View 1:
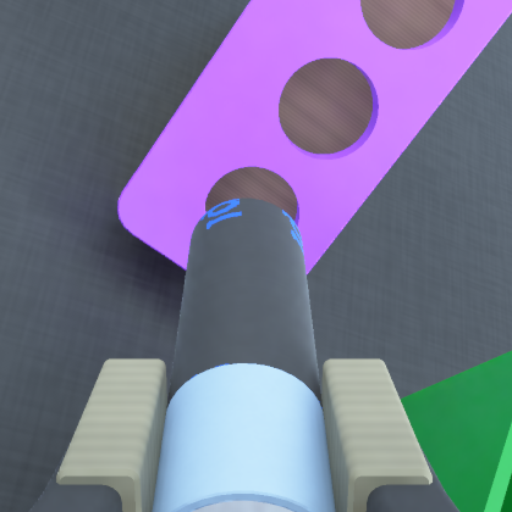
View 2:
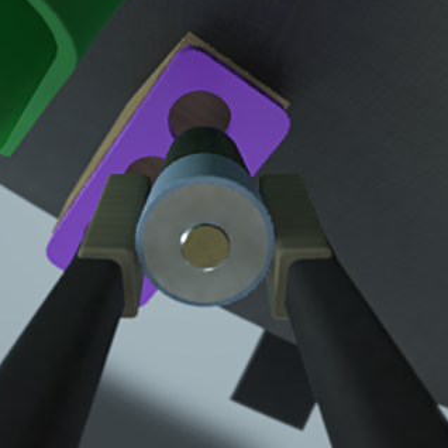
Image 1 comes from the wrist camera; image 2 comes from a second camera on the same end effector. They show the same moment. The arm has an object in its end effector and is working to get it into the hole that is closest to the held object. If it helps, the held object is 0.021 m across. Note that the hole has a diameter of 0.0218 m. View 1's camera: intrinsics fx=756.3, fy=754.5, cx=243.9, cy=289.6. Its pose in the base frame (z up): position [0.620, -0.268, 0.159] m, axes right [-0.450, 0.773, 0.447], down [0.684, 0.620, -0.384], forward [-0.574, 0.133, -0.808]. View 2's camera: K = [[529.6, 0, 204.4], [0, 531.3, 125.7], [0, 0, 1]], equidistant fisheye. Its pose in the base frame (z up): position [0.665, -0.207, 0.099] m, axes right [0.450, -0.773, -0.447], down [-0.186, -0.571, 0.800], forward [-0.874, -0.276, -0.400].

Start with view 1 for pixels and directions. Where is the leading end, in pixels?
[246, 248]
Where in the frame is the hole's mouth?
[251, 214]
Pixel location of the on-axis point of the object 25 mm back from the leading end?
[245, 324]
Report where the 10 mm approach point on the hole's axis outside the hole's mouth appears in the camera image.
[252, 224]
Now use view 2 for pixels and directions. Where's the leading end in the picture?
[203, 163]
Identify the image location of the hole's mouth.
[199, 121]
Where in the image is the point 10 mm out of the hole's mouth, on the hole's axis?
[199, 131]
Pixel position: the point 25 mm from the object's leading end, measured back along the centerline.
[204, 182]
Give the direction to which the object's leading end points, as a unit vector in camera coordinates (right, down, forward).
[-0.01, -0.10, 0.99]
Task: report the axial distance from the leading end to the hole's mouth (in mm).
33
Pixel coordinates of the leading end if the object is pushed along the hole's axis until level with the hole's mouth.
[203, 125]
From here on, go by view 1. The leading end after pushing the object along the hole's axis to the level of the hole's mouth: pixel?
[245, 209]
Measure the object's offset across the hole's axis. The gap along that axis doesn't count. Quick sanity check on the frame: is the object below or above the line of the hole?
Above
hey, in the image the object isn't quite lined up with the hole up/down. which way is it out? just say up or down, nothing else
up
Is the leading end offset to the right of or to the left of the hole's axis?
left
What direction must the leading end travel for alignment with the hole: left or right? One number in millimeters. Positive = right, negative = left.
1
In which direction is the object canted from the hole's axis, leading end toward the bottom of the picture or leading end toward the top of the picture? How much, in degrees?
13° up
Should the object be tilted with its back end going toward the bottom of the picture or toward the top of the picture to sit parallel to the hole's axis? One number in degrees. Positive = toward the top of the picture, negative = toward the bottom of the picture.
13
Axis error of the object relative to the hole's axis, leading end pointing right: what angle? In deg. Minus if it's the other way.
0
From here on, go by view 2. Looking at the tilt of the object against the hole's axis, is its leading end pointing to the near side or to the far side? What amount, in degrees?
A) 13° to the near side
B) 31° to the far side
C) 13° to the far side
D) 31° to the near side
C
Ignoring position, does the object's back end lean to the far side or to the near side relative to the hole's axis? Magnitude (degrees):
13° to the near side
